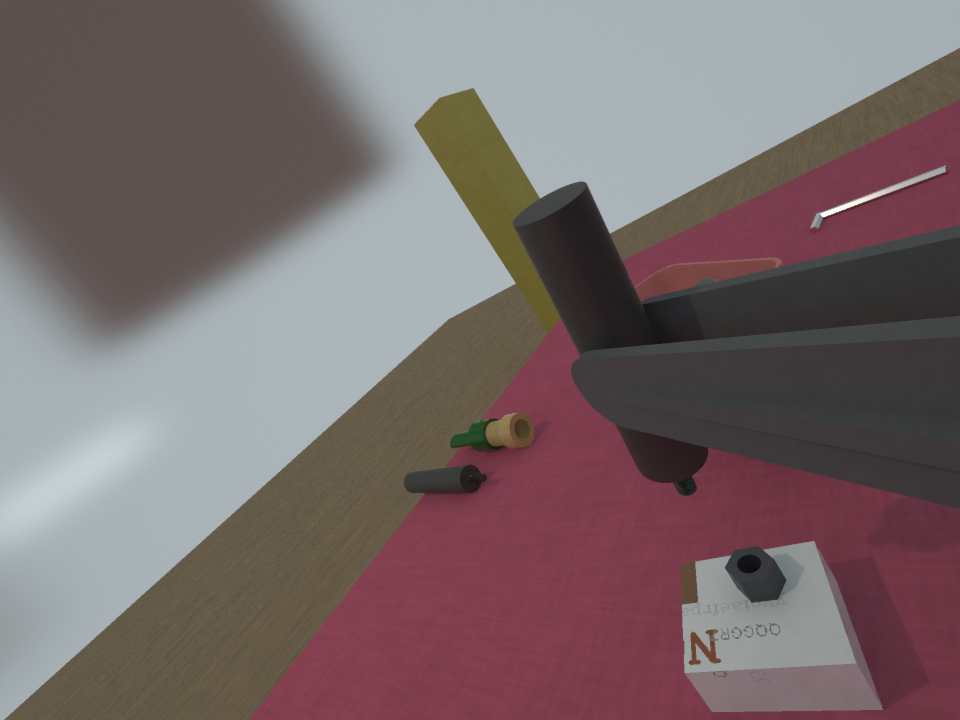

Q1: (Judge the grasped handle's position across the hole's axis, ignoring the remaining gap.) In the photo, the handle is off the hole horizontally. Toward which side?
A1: The left side

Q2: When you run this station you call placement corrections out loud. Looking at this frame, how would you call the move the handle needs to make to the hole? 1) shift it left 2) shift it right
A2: 2

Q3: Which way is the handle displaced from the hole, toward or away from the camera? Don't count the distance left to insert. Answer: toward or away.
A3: away

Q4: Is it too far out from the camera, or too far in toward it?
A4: Too far out from the camera, 4.4 mm.

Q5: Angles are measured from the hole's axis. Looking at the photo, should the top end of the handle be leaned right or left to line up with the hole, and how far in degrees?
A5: Left, 4°

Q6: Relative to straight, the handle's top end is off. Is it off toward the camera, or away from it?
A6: toward
